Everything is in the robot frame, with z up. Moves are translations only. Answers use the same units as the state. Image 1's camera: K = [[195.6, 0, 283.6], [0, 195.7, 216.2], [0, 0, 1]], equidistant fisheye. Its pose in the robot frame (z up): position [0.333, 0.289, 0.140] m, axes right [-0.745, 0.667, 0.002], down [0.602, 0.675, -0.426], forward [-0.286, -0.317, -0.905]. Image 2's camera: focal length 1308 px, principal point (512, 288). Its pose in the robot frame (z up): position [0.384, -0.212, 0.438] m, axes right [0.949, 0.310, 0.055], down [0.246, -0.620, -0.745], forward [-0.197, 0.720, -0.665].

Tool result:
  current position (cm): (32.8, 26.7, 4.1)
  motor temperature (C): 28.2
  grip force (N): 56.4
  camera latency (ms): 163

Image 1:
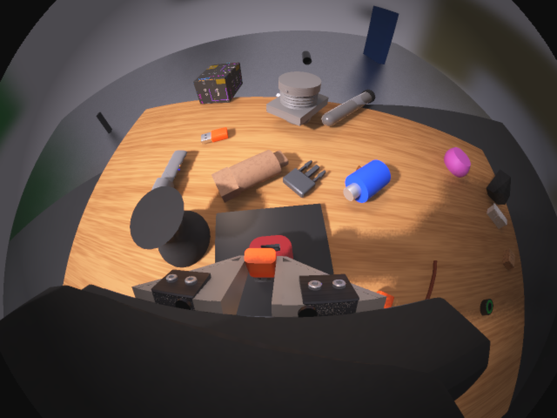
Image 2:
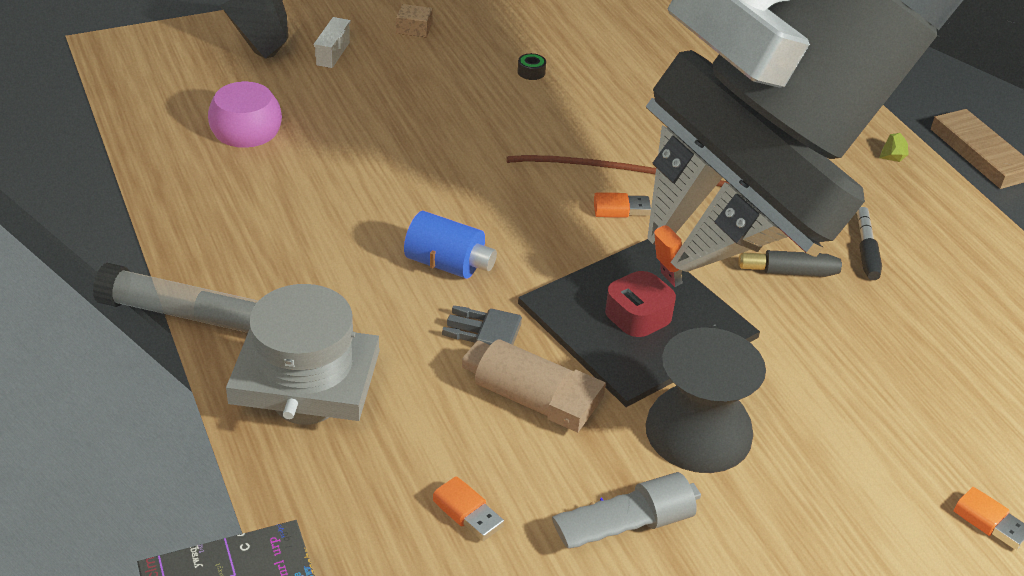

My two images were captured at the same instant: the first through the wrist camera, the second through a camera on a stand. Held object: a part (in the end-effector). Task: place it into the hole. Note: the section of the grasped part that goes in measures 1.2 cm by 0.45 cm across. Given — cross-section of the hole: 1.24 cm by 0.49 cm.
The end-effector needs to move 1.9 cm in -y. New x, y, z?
(32.8, 24.8, 4.1)

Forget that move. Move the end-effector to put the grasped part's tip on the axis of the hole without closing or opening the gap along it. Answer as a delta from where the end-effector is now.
(-1.5, -1.4, 0.0)
